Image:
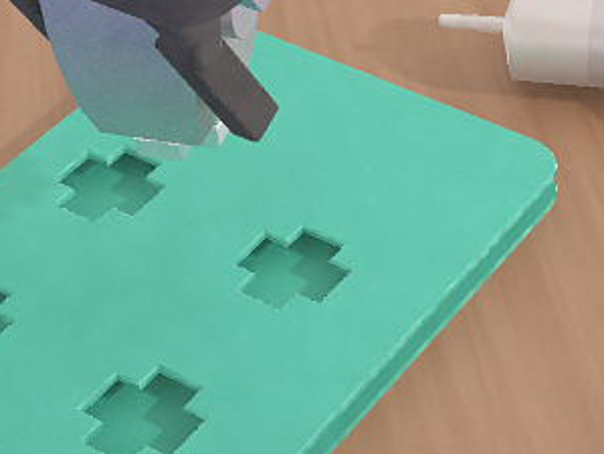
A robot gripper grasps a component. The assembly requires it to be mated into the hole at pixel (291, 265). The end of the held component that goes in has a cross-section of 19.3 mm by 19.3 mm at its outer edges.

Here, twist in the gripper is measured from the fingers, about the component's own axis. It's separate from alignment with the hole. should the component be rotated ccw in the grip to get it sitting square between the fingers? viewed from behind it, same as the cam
no
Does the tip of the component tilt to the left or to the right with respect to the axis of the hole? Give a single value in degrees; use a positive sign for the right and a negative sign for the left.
2
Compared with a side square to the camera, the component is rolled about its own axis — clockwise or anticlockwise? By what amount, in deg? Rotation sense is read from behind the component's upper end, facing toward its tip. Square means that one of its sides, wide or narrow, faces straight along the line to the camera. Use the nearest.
clockwise, 29 degrees
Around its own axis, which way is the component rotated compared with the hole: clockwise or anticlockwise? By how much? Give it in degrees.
anticlockwise, 17 degrees
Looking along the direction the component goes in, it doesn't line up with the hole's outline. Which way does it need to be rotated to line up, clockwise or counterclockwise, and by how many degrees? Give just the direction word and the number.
clockwise 17
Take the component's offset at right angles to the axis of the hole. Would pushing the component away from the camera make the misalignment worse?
Yes
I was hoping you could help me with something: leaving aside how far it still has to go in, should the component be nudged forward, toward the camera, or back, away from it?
forward
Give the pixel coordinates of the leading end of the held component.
(180,127)
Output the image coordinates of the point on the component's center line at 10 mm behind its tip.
(172,85)
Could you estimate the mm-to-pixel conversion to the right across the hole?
5.2
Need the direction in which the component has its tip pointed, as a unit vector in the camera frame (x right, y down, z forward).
[0.06, 0.79, 0.61]
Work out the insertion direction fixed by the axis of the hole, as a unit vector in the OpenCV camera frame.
[0.02, 0.78, 0.63]
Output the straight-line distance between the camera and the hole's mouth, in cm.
38.2 cm
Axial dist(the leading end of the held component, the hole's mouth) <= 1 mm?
no
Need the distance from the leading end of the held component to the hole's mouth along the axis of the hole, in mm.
29.0 mm
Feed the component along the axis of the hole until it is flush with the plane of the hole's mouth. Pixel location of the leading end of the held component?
(198,241)
